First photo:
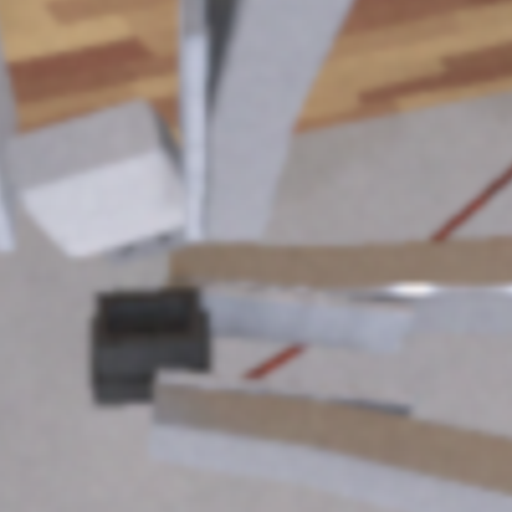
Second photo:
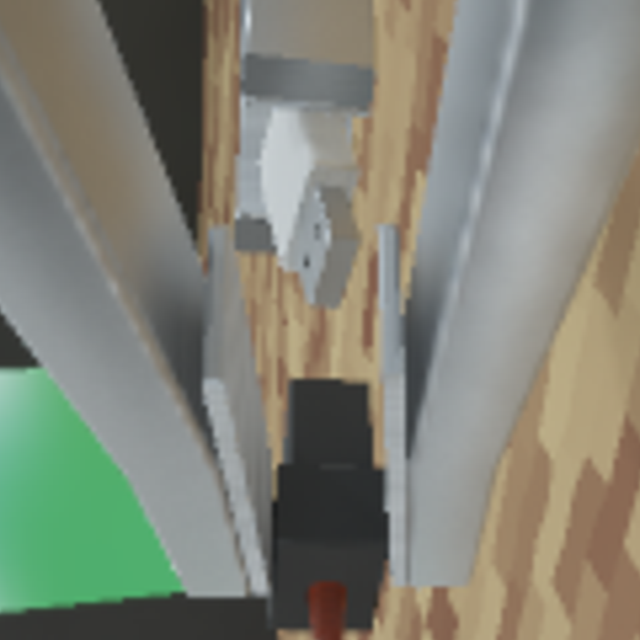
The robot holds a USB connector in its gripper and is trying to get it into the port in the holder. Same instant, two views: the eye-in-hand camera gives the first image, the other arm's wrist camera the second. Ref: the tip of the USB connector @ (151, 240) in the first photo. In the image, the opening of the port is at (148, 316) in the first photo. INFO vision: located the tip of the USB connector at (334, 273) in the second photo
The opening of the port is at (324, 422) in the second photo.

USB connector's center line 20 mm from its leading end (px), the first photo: (118, 195)
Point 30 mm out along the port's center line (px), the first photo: (141, 232)
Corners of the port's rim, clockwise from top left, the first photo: (107, 303), (188, 299), (189, 329), (108, 334)
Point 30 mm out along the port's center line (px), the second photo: (321, 245)
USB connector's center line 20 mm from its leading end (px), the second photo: (310, 189)
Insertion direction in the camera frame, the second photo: [0.10, 0.82, -0.57]
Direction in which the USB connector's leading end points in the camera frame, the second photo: [0.27, 0.70, -0.67]
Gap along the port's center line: 23.9 mm
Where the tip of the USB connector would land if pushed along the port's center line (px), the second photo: (337, 416)
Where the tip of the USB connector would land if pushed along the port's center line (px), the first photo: (156, 306)
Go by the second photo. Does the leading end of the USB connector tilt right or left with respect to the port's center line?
Right
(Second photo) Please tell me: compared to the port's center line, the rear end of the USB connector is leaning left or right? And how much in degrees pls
9 degrees left
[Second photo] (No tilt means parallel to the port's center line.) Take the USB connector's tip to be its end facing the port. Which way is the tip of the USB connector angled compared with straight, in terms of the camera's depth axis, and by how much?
Toward the camera, 10°
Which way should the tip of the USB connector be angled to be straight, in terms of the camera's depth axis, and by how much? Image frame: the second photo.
Away from the camera, 10°
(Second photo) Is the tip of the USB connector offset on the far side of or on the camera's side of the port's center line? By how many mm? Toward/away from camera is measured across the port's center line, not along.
1.0 mm to the camera's side
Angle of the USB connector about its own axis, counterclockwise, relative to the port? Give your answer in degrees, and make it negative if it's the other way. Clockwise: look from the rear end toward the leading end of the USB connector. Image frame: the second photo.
11
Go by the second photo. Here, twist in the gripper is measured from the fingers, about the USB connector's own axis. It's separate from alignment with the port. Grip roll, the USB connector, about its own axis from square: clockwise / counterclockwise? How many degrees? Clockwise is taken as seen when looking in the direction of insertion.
12 degrees counterclockwise
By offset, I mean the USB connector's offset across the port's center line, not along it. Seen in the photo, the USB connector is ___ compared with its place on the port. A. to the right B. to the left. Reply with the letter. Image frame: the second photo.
A
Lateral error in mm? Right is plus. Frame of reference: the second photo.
1.7 mm
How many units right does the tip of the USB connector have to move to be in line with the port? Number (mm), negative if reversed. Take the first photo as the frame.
-1.2
